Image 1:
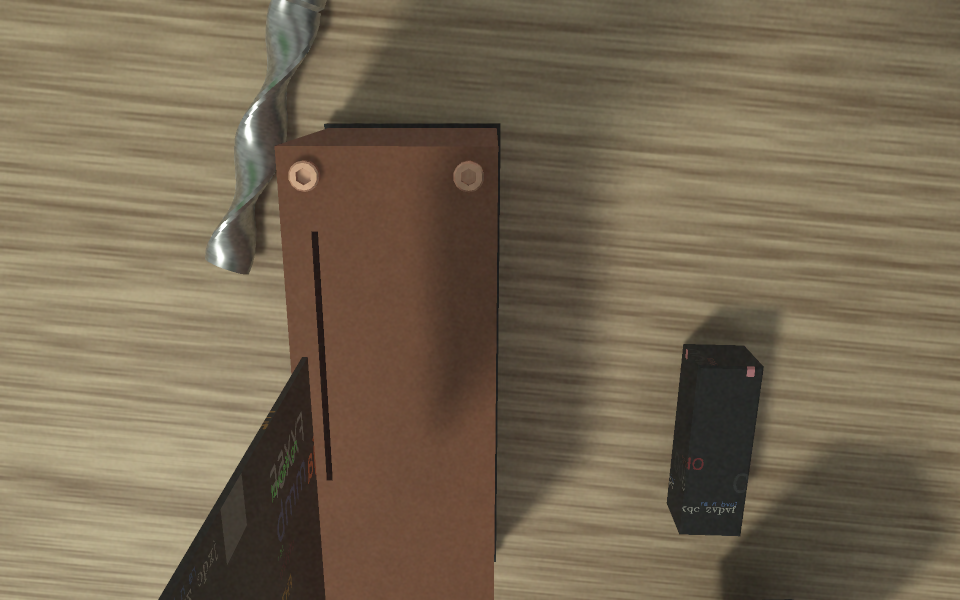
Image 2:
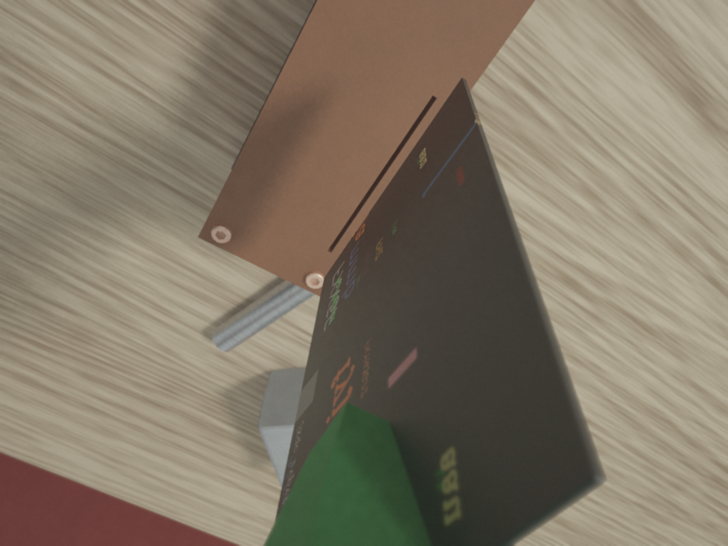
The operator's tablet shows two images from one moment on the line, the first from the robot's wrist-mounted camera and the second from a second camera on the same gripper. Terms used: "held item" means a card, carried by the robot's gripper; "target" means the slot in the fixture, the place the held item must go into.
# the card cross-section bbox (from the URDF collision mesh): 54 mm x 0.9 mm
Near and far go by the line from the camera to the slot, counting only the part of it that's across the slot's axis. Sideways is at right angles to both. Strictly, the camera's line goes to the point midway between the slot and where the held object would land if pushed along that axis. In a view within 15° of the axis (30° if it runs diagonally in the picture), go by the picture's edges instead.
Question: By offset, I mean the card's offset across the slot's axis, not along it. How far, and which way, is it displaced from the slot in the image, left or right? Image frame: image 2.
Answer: 2.3 mm right

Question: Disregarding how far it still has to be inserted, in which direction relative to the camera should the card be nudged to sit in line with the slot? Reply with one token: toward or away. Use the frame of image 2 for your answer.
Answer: away
